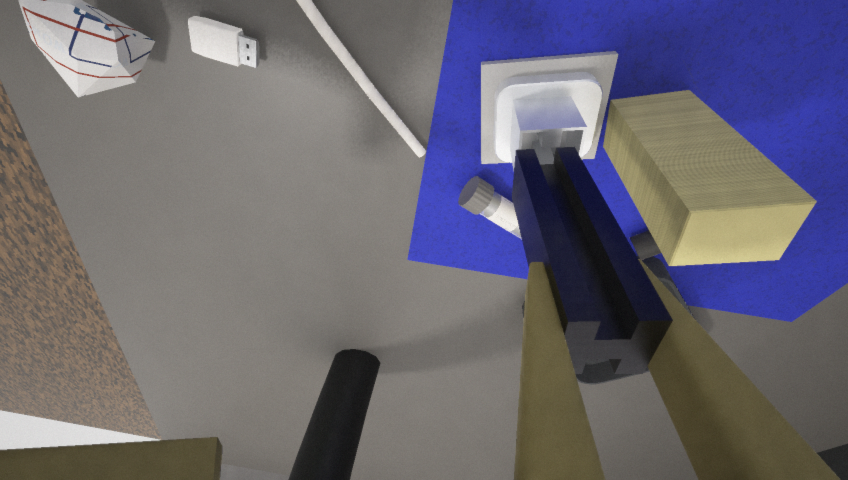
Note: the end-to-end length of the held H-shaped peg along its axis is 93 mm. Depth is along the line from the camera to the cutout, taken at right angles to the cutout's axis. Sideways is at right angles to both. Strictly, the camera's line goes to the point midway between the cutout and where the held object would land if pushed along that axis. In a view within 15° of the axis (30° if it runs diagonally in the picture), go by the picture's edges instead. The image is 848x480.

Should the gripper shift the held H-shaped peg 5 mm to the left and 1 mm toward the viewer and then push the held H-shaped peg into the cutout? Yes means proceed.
No. That move goes the wrong way. Swing the held H-shaped peg's tail end 3° to the left, pivoting on its tip. Move the held H-shaped peg 5 mm to the right and 1 mm toward the viewer. Then push it straight in.

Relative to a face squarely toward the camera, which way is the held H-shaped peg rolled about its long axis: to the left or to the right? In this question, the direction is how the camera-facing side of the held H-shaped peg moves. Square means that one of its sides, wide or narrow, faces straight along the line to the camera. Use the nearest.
Right

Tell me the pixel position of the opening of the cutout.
(549, 157)

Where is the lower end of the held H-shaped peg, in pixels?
(541, 173)

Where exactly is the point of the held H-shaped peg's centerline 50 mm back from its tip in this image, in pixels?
(568, 245)

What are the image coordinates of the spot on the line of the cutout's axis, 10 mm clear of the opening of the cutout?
(553, 168)

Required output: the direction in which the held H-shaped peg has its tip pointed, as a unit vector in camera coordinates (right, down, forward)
[0.04, -0.65, 0.76]

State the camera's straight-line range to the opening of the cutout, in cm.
19.0 cm

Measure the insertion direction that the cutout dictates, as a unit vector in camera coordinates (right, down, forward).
[0.08, -0.67, 0.74]

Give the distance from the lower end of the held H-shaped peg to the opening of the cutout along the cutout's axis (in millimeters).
9 mm

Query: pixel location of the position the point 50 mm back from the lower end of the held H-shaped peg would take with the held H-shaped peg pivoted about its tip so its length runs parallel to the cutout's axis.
(562, 249)

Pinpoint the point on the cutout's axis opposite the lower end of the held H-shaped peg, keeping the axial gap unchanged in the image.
(552, 167)

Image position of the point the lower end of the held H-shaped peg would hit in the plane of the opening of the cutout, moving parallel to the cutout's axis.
(538, 163)
